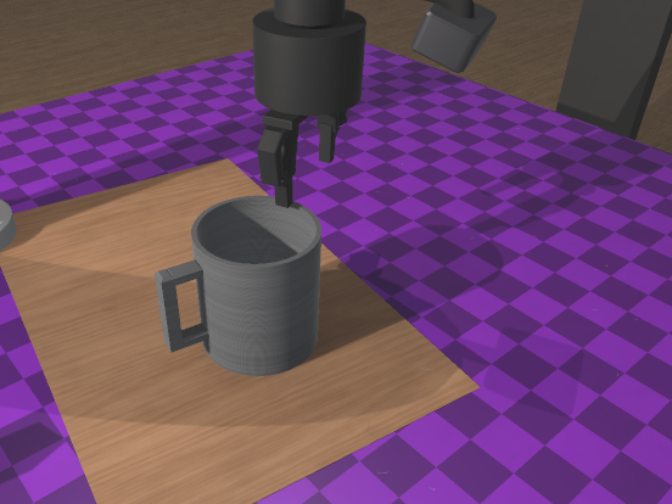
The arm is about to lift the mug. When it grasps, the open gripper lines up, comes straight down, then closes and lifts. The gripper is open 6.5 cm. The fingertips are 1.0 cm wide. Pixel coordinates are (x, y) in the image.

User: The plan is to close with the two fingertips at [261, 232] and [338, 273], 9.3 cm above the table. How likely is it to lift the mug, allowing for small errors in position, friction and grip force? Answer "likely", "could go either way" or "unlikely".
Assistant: could go either way
